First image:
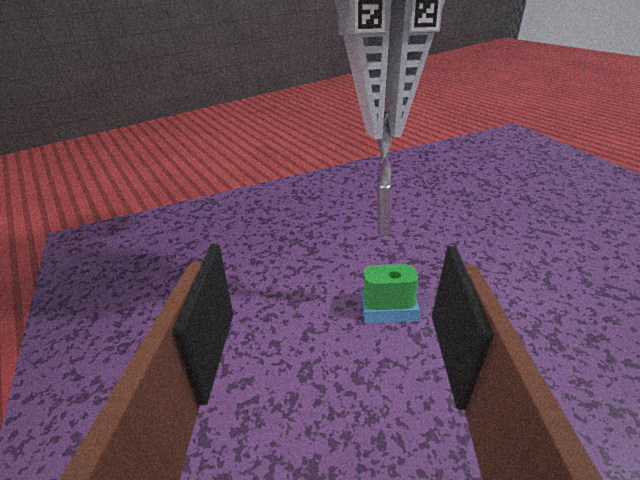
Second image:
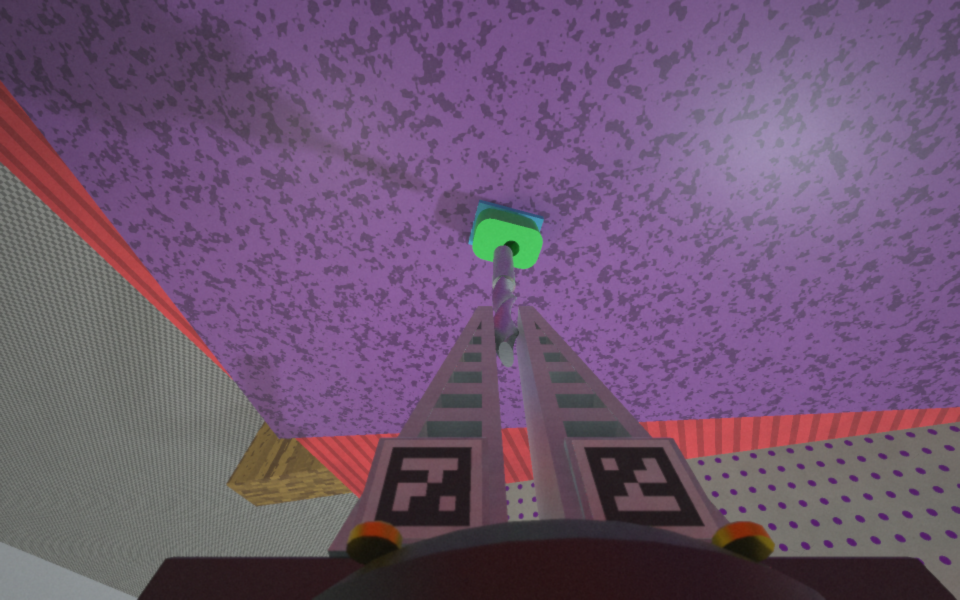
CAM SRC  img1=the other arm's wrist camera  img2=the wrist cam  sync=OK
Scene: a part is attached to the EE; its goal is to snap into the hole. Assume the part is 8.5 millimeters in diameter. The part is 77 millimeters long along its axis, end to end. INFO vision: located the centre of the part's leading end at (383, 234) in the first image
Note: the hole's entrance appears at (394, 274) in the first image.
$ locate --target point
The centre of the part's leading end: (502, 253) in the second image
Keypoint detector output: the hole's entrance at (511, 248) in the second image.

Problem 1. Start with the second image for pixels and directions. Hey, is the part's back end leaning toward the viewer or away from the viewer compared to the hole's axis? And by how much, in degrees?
0°
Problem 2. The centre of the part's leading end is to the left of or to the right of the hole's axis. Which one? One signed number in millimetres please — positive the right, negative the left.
-4.2
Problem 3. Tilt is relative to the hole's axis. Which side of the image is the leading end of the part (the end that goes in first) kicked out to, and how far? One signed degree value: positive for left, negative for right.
-2°
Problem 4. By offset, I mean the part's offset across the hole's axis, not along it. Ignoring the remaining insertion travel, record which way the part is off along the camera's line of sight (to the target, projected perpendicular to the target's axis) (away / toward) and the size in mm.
Toward, 8.4 mm
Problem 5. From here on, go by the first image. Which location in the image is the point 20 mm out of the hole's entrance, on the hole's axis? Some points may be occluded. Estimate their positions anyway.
(395, 249)
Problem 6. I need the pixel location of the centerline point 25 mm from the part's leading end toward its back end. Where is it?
(384, 198)
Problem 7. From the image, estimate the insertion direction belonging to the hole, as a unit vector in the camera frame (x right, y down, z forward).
[0.04, 0.88, 0.47]
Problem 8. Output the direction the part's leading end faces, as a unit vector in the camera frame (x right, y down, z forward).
[0.07, 0.88, 0.47]
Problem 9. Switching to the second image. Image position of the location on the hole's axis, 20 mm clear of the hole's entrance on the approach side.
(513, 262)
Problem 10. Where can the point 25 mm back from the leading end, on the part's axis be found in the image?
(503, 276)
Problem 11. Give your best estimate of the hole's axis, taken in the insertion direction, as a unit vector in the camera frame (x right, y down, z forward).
[0.01, -0.46, 0.89]
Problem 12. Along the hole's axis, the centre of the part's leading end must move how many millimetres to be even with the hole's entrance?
28.1 mm
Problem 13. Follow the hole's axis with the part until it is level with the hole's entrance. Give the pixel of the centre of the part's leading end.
(500, 234)
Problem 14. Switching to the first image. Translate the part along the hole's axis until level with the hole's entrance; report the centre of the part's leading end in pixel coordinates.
(382, 270)
